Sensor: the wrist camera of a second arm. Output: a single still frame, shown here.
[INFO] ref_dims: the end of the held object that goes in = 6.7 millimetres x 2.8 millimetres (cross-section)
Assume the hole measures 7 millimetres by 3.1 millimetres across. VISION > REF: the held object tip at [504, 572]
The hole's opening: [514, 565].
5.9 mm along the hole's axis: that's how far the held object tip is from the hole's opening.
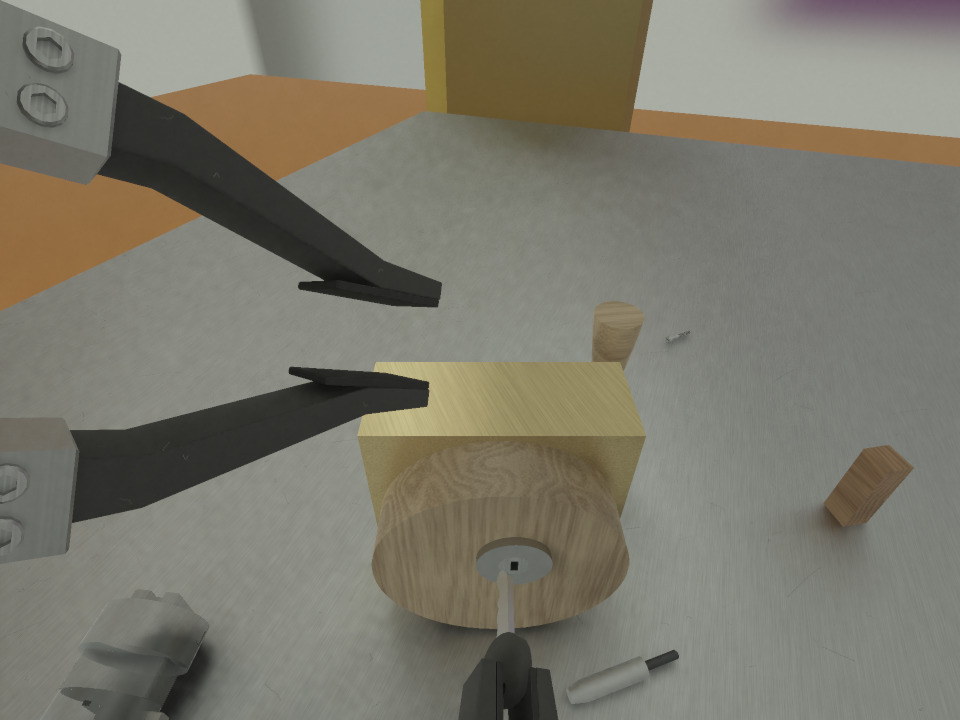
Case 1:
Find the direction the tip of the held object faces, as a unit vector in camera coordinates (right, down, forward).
[0.03, -0.58, 0.82]
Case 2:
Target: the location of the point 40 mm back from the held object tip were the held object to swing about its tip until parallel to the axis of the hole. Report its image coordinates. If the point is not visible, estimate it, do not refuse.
[509, 692]
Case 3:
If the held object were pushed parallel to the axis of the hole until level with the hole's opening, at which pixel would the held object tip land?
[503, 557]
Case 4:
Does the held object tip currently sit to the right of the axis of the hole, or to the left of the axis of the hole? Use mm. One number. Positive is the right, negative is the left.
-4
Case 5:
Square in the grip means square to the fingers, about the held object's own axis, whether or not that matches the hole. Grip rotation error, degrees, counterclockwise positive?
-22°
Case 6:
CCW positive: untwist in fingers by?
+22°
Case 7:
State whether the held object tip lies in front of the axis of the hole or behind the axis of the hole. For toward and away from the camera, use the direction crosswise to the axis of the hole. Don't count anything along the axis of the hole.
in front
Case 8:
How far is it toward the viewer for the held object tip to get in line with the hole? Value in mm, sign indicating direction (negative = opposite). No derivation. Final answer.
-6
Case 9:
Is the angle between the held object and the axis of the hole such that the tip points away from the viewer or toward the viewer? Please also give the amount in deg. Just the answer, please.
away, 4°
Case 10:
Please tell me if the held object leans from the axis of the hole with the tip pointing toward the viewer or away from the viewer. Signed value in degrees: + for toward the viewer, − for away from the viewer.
-4
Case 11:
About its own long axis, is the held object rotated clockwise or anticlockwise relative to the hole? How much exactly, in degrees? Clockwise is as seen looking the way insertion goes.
clockwise, 39°
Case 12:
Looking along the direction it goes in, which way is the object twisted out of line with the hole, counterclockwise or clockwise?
It's twisted 39° clockwise out of line.
